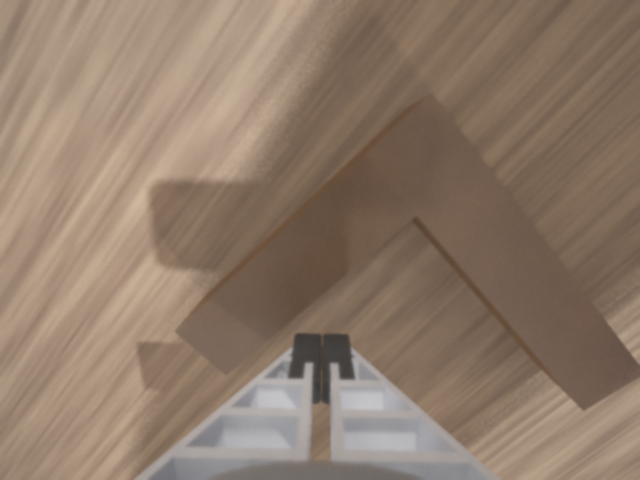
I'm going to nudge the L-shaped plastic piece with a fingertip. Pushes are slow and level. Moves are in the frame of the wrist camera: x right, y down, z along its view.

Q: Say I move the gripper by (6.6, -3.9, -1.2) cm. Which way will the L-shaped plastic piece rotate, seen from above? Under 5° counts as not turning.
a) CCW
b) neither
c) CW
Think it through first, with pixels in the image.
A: The push goes from (321, 343) to (573, 210).
In the image, it goes mostly right.
The center of mass is at (411, 261). Projected to the push's height, it's at (416, 268).
The push's line passes below the center of mass.
Pushing right, below the center of mass, turns it counterclockwise.
Answer: a

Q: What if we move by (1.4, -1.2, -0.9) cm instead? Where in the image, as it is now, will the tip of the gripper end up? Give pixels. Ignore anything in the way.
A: (372, 308)

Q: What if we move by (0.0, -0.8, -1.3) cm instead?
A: (322, 330)

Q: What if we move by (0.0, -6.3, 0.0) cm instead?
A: (321, 135)
